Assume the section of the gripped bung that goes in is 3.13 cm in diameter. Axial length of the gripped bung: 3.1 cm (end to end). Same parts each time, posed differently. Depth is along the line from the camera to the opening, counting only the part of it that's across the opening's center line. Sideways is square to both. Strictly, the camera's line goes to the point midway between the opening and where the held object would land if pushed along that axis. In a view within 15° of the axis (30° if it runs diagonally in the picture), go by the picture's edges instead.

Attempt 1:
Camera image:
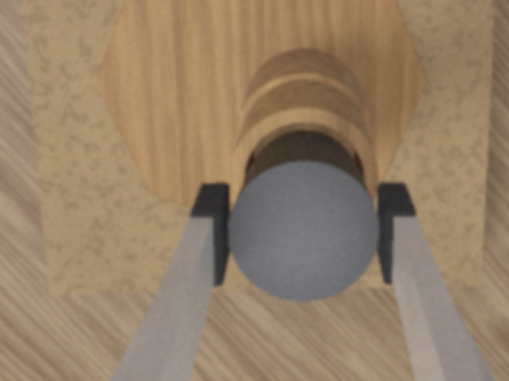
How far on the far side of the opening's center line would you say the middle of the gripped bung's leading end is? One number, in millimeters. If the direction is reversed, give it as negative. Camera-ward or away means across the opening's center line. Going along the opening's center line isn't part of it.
0.1
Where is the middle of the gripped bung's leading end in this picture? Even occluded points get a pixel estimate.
(304, 180)

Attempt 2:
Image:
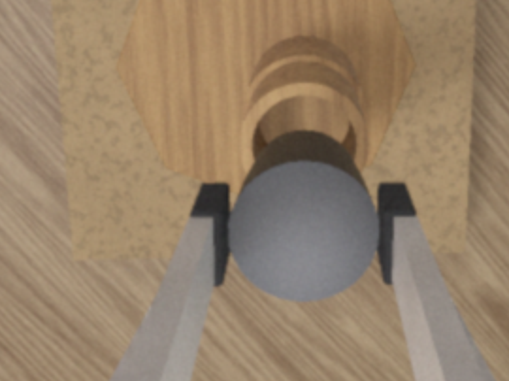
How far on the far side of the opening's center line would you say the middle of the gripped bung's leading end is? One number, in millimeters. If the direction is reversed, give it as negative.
0.0
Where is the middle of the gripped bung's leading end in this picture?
(304, 180)

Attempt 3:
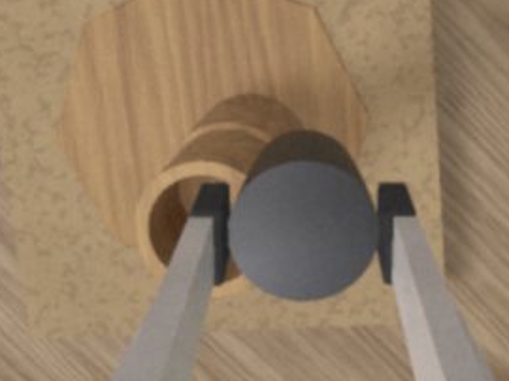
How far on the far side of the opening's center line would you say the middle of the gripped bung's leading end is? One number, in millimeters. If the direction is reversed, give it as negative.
-25.2
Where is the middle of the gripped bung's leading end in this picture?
(304, 180)

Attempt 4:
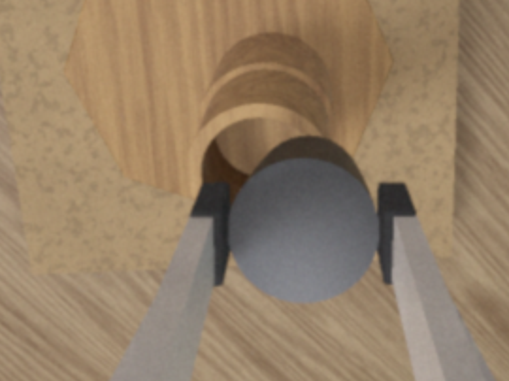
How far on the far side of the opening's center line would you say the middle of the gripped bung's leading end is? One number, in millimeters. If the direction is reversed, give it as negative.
1.0
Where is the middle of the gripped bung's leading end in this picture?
(308, 187)
